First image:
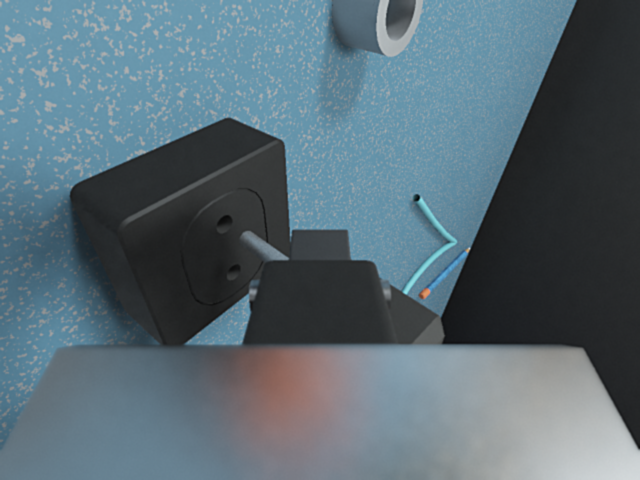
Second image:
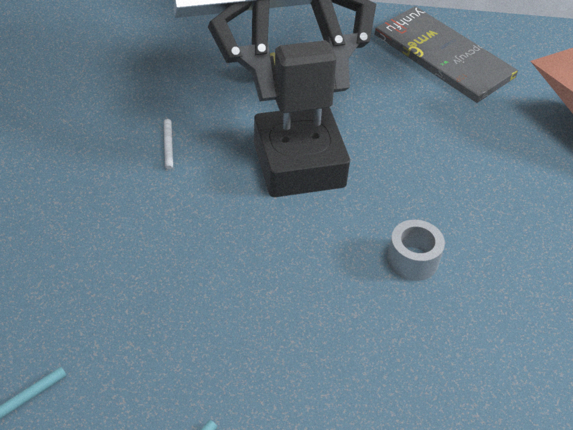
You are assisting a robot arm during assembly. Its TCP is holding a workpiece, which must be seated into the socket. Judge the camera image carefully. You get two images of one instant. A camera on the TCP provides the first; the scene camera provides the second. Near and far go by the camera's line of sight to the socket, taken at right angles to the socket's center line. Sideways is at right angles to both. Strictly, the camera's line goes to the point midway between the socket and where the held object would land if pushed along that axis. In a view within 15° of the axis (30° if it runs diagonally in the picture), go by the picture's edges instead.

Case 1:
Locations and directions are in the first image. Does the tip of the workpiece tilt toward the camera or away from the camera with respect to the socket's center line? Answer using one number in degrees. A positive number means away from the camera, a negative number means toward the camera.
1.8

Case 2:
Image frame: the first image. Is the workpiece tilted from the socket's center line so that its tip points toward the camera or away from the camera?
Away

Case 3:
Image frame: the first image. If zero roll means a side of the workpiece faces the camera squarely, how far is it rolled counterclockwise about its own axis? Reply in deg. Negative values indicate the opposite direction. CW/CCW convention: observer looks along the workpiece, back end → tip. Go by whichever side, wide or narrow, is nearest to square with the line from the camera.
-28.8

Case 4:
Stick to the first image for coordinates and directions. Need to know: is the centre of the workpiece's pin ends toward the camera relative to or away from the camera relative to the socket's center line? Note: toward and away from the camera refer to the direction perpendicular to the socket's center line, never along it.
Toward

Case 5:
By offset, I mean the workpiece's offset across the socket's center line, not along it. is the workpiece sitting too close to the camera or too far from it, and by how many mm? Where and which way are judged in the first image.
too close to the camera, 0.9 mm
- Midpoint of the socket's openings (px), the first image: x=229, y=249
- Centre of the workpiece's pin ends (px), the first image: x=248, y=262
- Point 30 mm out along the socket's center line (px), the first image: x=307, y=301
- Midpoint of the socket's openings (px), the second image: x=300, y=137
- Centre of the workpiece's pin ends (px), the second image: x=301, y=126
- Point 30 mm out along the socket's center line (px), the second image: x=303, y=100
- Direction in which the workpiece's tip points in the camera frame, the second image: [-0.03, 0.70, 0.71]
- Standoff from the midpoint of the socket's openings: 8.9 mm
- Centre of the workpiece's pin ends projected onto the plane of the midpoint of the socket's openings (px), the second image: x=300, y=136
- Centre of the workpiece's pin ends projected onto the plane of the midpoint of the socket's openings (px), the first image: x=227, y=248

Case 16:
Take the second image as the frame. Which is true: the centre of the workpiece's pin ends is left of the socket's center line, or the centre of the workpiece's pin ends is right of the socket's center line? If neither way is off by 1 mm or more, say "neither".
neither

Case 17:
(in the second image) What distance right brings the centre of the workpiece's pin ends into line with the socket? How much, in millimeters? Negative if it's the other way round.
-0.5
